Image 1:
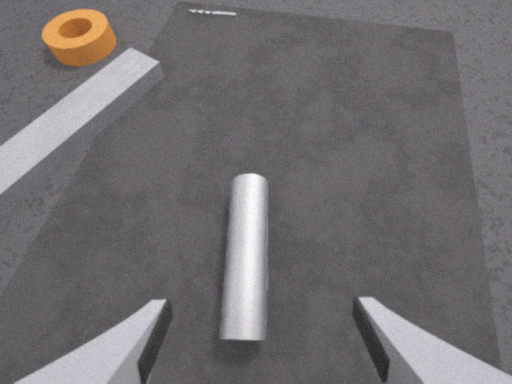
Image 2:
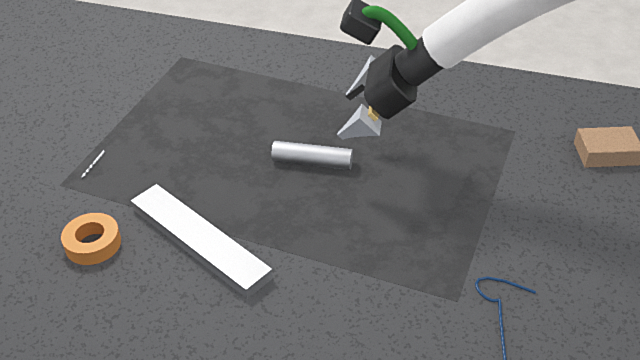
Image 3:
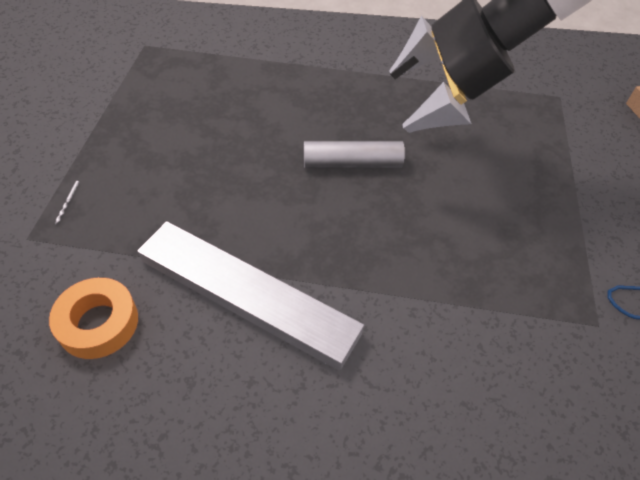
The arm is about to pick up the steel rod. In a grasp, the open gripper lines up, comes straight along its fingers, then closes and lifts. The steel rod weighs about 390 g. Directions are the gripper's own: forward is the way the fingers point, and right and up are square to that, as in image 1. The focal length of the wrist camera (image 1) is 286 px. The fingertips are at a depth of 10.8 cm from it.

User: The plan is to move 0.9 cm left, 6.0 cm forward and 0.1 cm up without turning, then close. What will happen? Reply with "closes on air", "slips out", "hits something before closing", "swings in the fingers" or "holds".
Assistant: closes on air
